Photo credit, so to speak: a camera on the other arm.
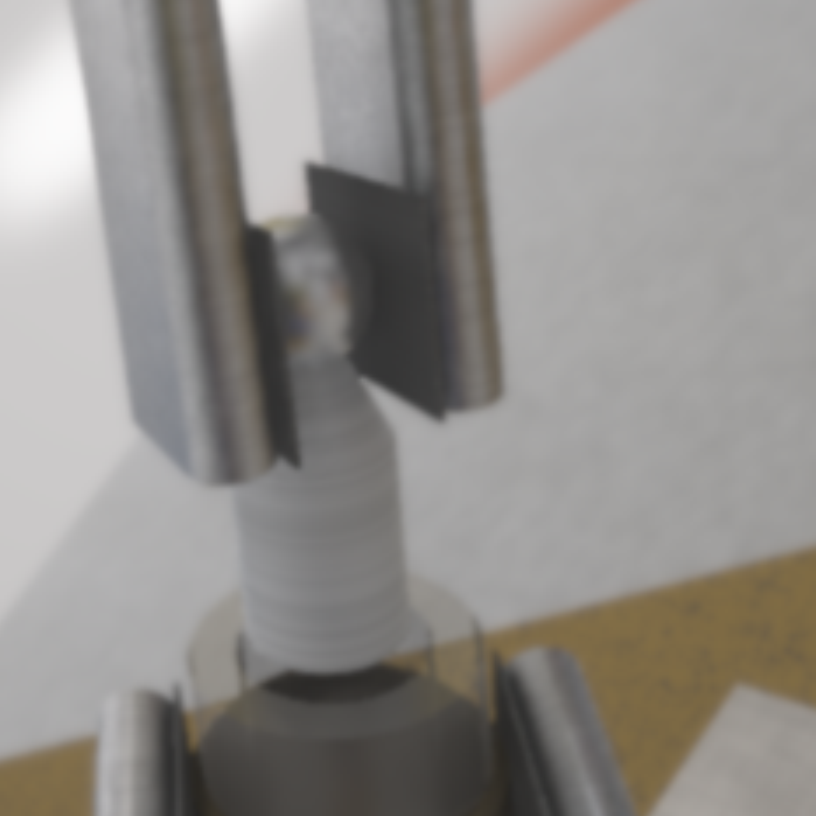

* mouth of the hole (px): (333, 641)
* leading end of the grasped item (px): (328, 625)
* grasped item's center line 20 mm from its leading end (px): (310, 442)
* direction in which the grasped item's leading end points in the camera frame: [0.11, 0.97, 0.22]
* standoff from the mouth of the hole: 2 mm
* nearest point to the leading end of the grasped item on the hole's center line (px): (331, 625)
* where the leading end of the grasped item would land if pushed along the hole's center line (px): (329, 641)

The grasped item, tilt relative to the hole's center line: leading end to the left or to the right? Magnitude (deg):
1 degree left
